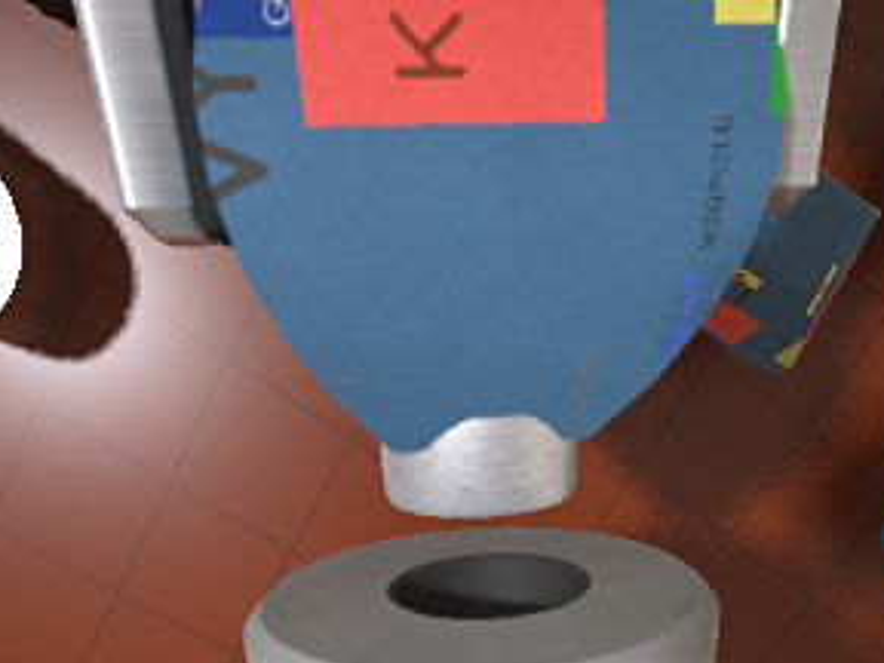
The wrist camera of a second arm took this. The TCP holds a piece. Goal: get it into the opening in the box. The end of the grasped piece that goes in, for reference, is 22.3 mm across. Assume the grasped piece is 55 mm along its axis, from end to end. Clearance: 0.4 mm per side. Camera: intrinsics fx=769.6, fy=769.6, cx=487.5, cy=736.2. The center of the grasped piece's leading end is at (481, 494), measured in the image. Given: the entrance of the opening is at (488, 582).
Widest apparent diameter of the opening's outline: 191 px
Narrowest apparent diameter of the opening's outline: 62 px
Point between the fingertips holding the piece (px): (477, 231)
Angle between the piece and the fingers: 0°
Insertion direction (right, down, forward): [0.05, 0.87, 0.49]
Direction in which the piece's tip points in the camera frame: [0.05, 0.86, 0.50]
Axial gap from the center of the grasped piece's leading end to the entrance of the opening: 10.1 mm
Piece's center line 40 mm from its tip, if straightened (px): (457, 46)
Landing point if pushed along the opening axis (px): (486, 577)

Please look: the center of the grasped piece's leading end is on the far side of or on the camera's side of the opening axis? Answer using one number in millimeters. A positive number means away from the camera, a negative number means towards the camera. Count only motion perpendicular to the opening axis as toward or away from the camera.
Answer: +2.1

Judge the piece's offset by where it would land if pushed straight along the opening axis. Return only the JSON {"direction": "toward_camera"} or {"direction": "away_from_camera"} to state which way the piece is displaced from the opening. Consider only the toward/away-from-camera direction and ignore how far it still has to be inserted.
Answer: {"direction": "away_from_camera"}

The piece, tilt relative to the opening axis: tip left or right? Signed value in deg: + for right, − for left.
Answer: 0
